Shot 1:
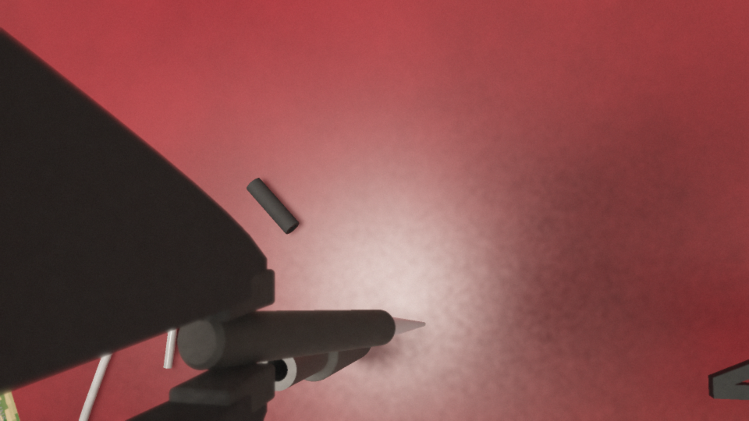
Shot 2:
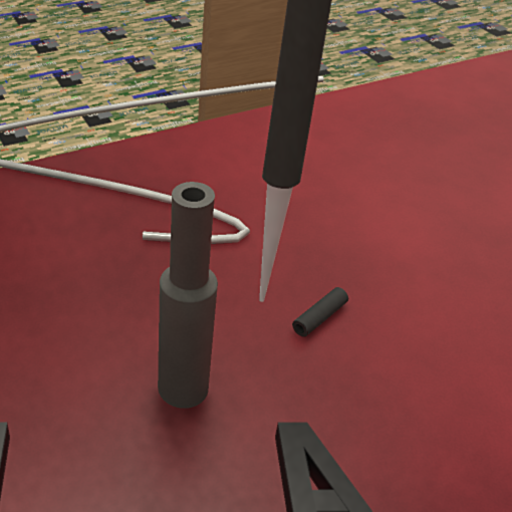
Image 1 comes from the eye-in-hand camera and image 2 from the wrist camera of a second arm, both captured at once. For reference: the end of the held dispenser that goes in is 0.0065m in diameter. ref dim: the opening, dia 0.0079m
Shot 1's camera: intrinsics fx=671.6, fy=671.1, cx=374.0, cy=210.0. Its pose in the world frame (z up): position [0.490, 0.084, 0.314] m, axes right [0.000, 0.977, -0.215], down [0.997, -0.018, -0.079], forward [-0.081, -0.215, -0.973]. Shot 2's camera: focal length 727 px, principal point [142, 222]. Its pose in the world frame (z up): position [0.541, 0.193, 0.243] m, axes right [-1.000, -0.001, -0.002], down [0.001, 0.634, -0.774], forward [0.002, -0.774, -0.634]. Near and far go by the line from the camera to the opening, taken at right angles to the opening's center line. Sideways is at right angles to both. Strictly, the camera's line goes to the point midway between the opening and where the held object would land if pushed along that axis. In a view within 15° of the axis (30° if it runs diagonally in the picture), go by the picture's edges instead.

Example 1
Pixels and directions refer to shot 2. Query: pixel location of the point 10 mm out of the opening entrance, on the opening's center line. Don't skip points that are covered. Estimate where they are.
[194, 169]
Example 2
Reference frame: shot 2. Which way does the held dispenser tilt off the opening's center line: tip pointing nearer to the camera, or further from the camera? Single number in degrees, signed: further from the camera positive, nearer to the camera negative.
-11
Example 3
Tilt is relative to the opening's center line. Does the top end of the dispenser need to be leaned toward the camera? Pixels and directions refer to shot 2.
Yes
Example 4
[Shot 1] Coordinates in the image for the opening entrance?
[276, 369]
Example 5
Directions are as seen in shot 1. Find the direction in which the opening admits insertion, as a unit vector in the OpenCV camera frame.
[0.22, 0.08, 0.97]
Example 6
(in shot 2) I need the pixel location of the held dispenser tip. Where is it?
[261, 300]
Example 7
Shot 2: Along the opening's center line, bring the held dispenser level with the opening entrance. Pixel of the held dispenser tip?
[261, 303]
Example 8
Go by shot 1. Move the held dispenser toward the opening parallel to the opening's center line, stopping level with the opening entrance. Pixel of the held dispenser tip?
[424, 323]
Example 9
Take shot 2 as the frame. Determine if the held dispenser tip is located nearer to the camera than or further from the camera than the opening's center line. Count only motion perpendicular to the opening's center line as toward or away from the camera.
Nearer
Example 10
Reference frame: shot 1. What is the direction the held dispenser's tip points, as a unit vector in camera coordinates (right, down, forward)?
[0.39, 0.13, 0.91]
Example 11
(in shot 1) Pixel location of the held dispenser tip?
[423, 324]
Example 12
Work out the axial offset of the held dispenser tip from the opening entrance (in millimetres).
1.3 mm
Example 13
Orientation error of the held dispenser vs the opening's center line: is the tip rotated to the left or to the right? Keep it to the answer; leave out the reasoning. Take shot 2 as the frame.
Left
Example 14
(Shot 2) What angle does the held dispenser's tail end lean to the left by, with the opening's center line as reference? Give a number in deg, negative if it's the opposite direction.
-2
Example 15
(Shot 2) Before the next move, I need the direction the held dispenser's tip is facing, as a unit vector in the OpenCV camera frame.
[-0.05, 0.88, 0.48]
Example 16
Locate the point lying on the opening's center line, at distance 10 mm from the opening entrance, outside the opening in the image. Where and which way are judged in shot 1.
[265, 374]
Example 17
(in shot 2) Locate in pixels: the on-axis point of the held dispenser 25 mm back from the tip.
[274, 219]
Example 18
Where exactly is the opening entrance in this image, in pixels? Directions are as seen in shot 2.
[193, 194]
